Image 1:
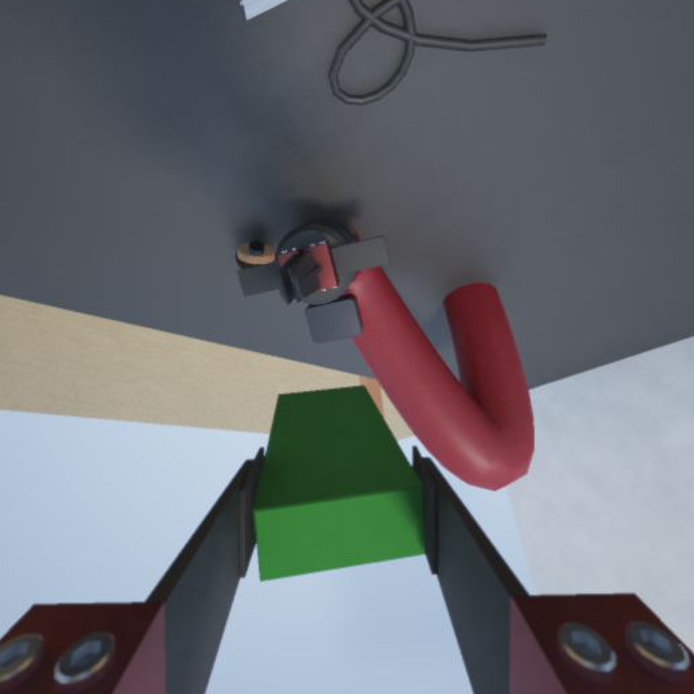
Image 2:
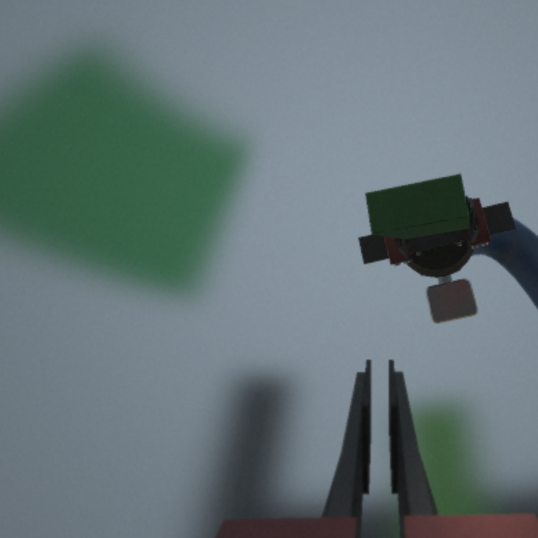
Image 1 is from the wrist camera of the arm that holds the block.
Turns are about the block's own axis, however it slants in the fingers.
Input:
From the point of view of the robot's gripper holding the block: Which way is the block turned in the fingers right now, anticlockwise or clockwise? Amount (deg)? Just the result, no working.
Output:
Anticlockwise, 4.0°
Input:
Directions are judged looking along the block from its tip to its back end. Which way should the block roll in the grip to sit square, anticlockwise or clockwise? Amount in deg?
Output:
Anticlockwise, 4.0°
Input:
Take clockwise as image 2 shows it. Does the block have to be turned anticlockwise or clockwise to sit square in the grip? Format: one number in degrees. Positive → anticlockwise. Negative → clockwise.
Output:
4.0
